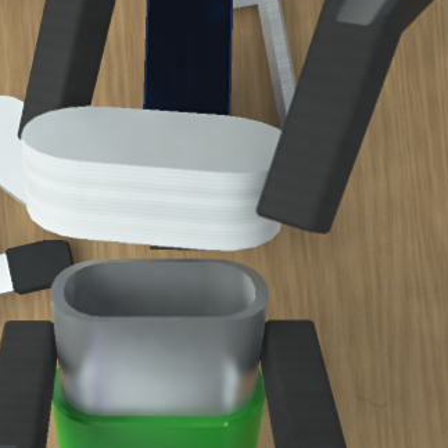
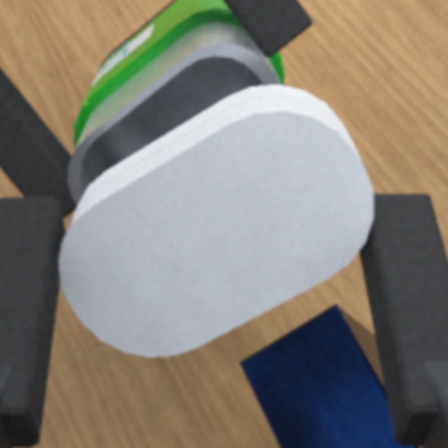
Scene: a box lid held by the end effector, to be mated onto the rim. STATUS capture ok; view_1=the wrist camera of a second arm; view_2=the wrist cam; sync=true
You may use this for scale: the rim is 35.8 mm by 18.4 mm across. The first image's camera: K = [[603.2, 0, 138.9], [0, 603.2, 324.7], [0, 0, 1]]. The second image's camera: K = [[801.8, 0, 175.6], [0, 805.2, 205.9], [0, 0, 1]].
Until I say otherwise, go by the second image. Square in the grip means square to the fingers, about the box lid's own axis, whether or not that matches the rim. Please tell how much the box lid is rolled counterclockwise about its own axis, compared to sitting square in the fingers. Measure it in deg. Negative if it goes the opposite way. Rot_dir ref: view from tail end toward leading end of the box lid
32
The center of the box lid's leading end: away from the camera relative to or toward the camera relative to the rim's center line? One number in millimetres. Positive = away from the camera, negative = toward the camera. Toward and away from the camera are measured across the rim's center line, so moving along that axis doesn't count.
5.5
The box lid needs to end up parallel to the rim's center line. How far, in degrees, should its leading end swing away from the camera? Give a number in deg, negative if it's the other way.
1
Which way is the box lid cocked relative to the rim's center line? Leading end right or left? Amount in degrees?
2 degrees right
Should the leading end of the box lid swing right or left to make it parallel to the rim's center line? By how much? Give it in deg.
2 degrees left
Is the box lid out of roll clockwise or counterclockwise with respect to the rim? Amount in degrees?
6 degrees clockwise
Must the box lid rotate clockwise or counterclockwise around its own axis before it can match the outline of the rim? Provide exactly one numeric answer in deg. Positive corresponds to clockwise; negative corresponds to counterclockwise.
-6
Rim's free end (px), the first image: [159, 287]
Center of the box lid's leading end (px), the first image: [154, 209]
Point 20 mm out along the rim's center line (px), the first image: [160, 173]
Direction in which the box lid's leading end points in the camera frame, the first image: [-0.04, 0.79, 0.61]
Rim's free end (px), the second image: [175, 145]
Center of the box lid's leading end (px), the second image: [212, 204]
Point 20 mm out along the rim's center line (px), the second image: [172, 191]
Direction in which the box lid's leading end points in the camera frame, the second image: [0.05, -0.39, 0.92]
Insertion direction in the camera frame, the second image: [0.02, -0.36, 0.93]
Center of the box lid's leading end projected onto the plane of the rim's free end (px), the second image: [210, 179]
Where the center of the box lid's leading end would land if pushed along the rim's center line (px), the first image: [153, 263]
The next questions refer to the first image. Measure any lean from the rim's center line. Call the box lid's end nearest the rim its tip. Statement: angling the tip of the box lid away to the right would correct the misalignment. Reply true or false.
true
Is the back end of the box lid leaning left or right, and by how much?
Right, 3°
